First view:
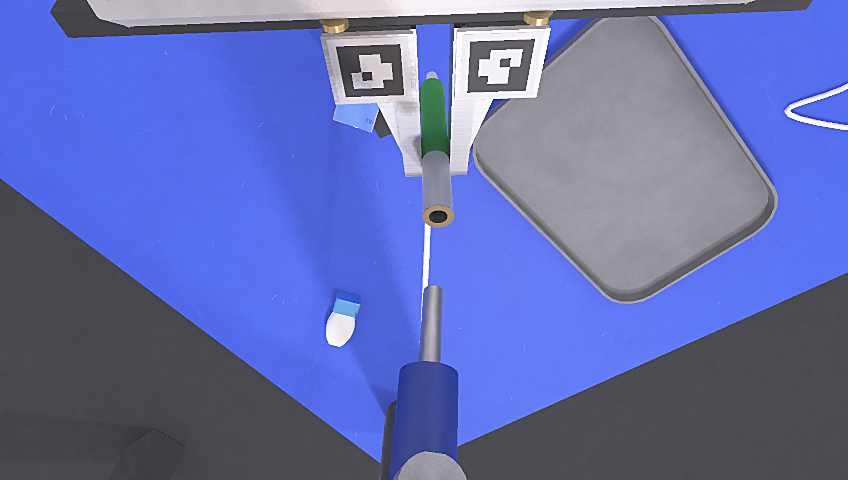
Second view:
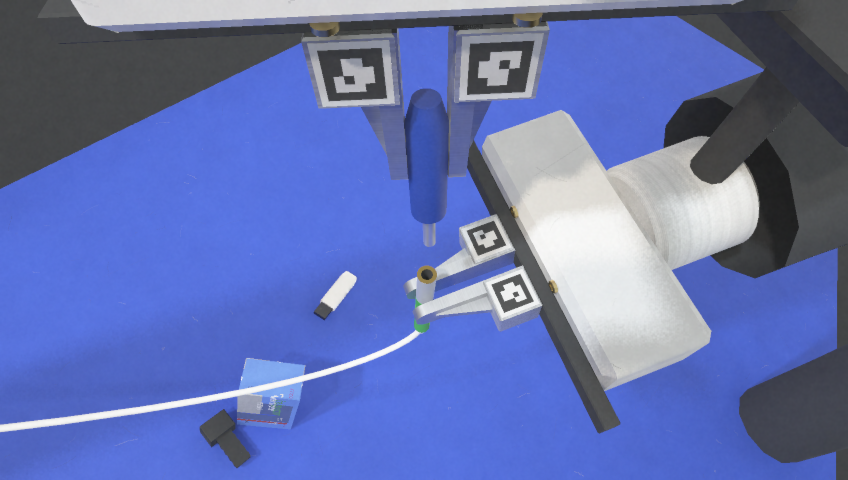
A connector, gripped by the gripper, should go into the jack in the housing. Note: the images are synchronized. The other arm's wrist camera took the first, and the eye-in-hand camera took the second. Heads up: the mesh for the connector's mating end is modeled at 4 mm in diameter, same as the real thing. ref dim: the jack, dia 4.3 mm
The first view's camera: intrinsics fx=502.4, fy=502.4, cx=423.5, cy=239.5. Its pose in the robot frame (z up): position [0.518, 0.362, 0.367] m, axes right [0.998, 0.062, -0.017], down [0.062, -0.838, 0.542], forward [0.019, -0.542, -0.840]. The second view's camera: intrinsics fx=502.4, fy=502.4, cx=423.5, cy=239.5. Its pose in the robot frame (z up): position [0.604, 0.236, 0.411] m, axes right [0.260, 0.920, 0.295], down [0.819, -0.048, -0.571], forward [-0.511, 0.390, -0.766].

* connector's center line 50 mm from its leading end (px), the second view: [426, 129]
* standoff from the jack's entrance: 20.1 mm
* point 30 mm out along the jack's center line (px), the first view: [443, 333]
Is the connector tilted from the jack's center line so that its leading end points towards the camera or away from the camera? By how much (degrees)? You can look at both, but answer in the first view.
towards, 2°
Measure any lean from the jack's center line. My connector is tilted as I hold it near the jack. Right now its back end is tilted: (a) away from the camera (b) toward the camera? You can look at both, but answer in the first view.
a
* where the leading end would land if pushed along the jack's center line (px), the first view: [431, 215]
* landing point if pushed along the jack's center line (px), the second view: [426, 270]
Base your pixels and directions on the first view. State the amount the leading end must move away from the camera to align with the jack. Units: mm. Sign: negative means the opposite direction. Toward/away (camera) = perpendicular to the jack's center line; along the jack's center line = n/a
+0.5
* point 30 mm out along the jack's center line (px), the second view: [431, 231]
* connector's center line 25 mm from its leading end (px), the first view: [426, 413]
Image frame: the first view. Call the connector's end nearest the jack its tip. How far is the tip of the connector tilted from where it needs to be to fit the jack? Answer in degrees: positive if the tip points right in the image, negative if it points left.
+4°
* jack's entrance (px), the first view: [438, 216]
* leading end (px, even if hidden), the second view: [429, 242]
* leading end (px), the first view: [433, 288]
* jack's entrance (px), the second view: [426, 274]
